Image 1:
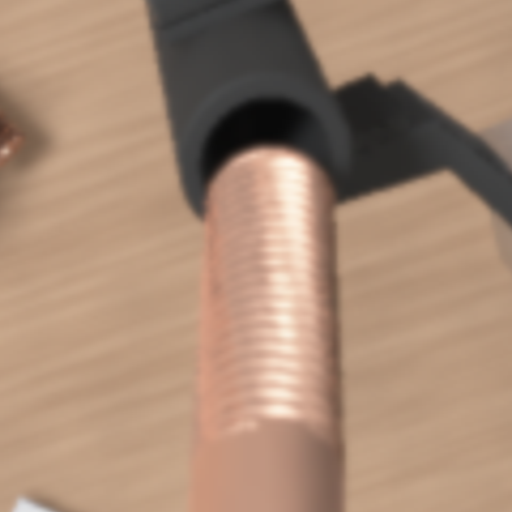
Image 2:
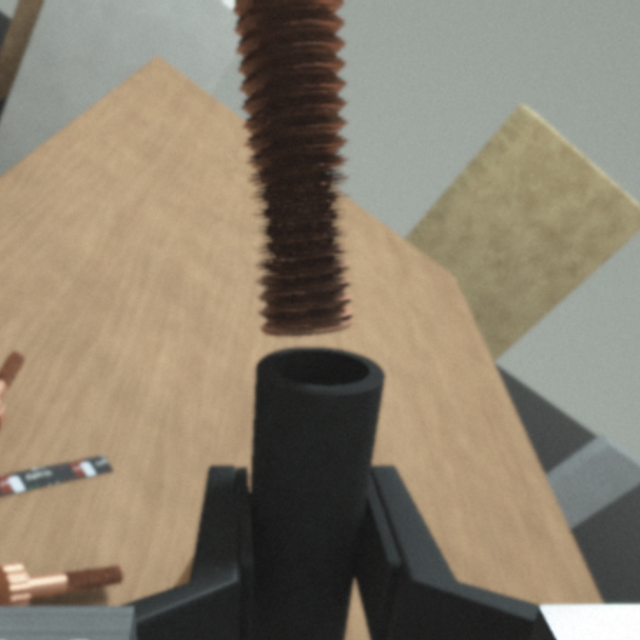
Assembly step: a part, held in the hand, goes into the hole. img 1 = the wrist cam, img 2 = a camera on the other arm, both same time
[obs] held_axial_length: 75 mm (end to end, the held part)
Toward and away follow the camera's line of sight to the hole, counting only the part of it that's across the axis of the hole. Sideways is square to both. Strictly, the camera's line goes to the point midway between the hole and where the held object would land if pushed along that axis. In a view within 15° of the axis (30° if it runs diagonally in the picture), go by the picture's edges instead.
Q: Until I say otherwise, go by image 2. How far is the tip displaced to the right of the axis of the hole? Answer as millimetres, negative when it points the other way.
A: -2.1

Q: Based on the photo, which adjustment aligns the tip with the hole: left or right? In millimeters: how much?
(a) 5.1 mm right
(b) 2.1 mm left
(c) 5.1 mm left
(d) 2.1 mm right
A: d

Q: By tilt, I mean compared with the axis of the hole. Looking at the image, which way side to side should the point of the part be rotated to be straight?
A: Left

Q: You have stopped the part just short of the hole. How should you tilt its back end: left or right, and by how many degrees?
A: Right, 8.4°

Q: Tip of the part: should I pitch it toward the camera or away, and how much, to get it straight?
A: Away, 8.3°

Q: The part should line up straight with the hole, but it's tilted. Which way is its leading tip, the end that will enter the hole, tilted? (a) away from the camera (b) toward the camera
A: b
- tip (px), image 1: (270, 204)
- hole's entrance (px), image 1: (265, 162)
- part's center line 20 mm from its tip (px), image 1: (268, 334)
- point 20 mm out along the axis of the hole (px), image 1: (292, 248)
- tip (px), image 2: (306, 328)
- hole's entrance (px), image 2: (320, 366)
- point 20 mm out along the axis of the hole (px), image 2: (336, 200)
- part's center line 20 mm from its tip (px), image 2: (296, 154)
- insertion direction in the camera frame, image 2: [-0.02, 0.87, 0.48]
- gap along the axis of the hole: 4.8 mm
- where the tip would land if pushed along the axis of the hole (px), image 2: (303, 364)
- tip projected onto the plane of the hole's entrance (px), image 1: (264, 185)
